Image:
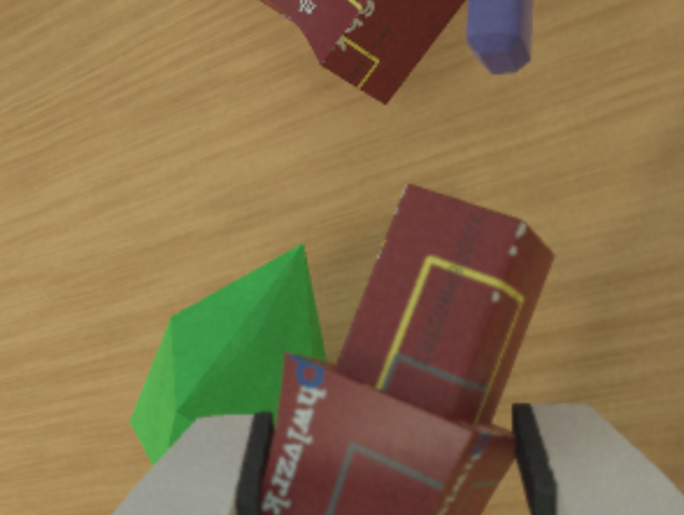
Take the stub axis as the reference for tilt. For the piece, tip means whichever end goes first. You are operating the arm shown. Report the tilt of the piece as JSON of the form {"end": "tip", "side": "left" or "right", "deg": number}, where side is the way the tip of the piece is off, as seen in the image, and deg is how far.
{"end": "tip", "side": "right", "deg": 18}

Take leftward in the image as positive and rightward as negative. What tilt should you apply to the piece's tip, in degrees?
18°

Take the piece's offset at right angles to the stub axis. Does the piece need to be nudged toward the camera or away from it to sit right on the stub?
Away from it

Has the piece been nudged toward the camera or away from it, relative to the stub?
Toward it

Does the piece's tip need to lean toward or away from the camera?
It needs to lean away from the camera.

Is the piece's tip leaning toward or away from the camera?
It's leaning toward the camera.

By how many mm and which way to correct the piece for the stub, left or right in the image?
0.7 mm right

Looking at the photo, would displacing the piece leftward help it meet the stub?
No

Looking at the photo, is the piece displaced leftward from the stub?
Yes
